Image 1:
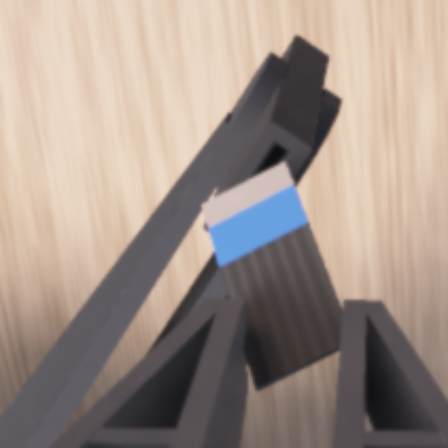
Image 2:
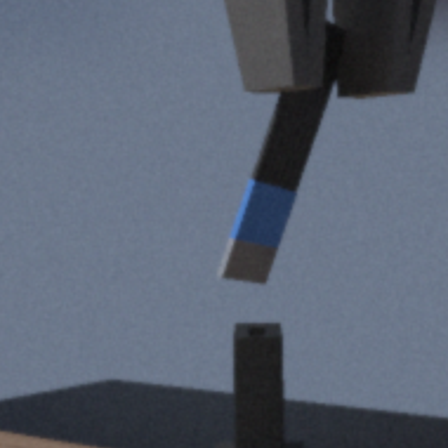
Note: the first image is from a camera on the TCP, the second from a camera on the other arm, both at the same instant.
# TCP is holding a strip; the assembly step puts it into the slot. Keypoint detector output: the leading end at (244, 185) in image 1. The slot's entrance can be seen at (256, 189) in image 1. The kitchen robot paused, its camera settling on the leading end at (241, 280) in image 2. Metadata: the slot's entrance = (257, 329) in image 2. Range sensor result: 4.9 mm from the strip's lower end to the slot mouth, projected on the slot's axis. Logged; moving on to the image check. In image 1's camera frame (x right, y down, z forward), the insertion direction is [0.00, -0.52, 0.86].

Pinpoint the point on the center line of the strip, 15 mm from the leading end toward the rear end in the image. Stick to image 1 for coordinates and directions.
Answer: (275, 279)
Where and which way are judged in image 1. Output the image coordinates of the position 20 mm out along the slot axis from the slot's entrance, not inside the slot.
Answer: (233, 267)
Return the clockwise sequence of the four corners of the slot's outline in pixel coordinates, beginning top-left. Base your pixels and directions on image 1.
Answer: (275, 144), (289, 152), (237, 232), (224, 224)
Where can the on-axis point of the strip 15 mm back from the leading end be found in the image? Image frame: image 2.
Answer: (290, 138)
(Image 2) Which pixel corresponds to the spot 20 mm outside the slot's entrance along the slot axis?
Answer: (254, 128)
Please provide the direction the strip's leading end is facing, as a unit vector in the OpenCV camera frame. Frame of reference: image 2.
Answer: [-0.32, 0.93, 0.15]
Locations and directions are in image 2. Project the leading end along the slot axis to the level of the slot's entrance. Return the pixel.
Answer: (242, 328)
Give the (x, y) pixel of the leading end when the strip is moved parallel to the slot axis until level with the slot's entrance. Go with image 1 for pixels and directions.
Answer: (249, 168)
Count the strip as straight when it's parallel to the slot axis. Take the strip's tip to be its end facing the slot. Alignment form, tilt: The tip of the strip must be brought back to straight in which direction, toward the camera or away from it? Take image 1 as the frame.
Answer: The tip must be brought back 8° away from the camera.
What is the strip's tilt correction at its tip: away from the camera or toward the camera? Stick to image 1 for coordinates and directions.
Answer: The tip needs 8° away from the camera.
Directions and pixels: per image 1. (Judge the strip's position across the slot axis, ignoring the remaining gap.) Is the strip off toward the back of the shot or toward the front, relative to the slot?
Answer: Toward the front
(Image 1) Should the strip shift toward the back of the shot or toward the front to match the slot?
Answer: Toward the back
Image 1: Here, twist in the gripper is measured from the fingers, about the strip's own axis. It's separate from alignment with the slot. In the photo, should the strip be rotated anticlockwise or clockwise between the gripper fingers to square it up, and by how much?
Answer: It should be rotated 23° clockwise between the fingers.
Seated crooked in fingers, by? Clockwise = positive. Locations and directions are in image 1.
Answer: -23°
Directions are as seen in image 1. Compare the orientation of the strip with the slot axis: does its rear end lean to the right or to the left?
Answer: Right
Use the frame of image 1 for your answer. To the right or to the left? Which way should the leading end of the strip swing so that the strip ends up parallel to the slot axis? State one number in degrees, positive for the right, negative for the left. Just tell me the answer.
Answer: 19
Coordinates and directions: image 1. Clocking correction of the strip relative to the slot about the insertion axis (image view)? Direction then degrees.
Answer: CCW 32 deg
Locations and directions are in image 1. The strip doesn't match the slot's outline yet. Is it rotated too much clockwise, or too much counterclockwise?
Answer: It's rotated too much clockwise.
